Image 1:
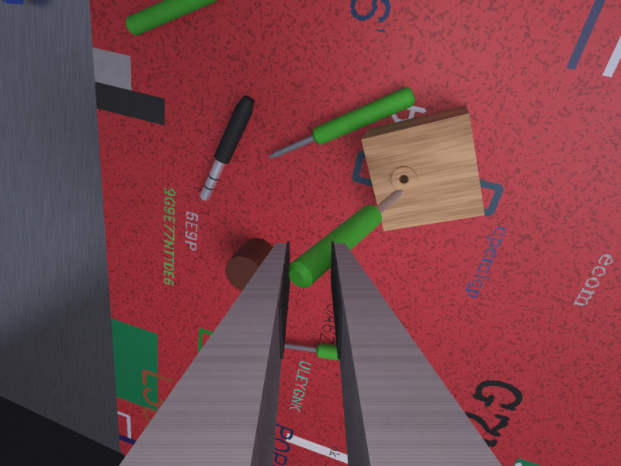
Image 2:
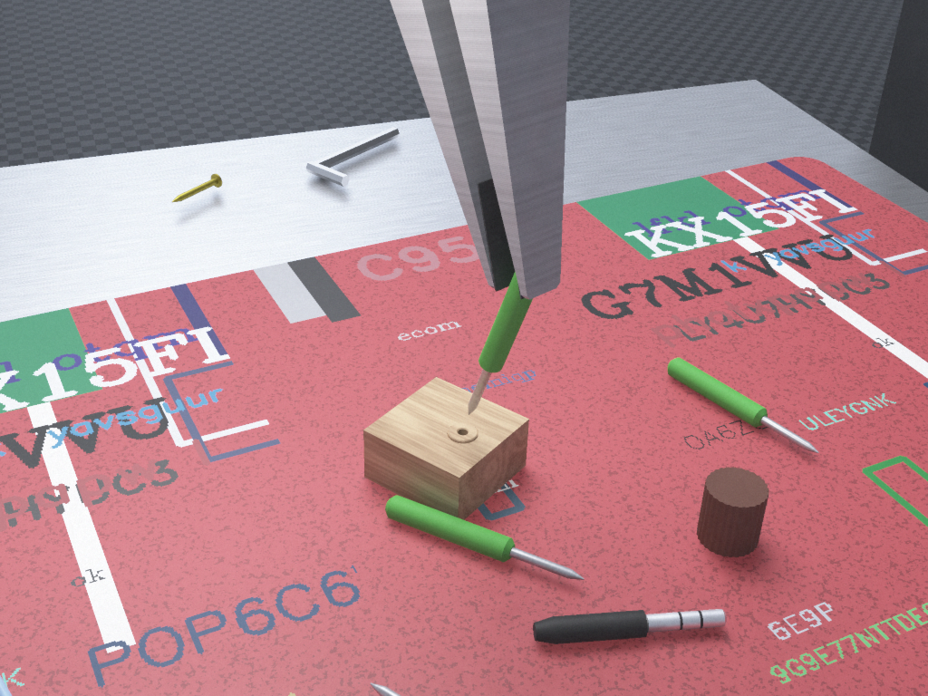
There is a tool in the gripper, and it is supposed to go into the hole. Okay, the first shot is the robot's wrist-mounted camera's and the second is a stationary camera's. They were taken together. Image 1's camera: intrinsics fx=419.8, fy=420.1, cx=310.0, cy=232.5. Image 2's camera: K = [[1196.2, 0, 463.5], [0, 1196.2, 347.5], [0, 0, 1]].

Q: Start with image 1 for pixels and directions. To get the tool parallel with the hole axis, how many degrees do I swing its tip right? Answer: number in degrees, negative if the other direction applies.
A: -18
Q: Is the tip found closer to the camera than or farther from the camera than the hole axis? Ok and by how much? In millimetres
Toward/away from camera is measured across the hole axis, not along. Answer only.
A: 2.8 mm farther
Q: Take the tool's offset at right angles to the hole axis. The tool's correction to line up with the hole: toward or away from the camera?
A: Toward
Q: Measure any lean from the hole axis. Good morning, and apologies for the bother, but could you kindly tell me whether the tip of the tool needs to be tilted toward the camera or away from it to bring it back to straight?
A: Away
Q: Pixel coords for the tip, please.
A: [402, 190]
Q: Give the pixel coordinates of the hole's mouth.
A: [403, 179]
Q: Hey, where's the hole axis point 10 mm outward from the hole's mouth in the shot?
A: [402, 186]
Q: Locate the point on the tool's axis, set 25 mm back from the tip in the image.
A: [378, 209]
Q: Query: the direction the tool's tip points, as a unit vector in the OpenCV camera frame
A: [0.56, -0.41, 0.72]
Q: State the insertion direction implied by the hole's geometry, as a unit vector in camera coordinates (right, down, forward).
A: [0.26, -0.42, 0.87]
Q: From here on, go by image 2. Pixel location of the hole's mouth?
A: [462, 431]
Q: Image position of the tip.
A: [468, 414]
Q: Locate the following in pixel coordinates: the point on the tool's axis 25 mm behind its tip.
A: [485, 374]
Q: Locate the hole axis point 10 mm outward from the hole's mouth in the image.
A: [463, 411]
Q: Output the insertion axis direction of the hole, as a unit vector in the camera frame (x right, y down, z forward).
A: [-0.03, 0.83, 0.55]
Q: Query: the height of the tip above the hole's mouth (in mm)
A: 7.4
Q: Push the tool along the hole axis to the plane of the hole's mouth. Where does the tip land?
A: [468, 429]
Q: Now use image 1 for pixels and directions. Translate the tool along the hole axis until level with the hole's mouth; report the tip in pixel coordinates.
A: [403, 185]
